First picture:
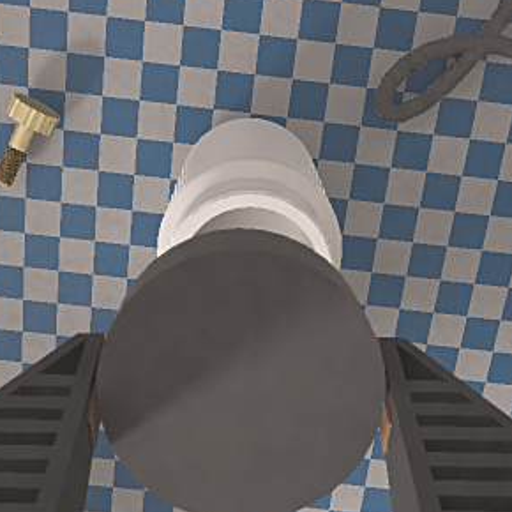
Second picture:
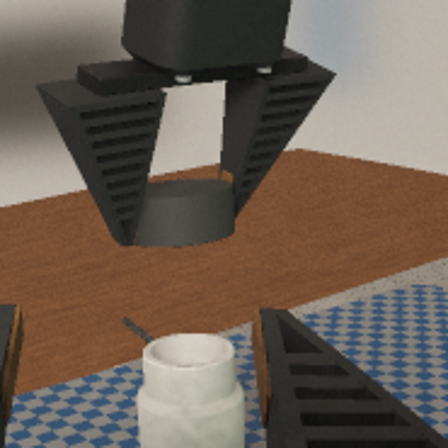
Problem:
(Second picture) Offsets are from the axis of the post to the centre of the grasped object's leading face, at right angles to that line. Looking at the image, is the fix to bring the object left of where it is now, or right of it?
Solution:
The fix is to bring it right.
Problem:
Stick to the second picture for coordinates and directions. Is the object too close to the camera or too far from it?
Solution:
Too close
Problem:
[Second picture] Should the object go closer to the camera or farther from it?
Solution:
Farther
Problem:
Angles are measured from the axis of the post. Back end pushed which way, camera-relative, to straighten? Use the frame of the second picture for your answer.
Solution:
Toward the camera.
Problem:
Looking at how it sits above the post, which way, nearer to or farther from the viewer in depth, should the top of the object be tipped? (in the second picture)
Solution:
Toward the viewer
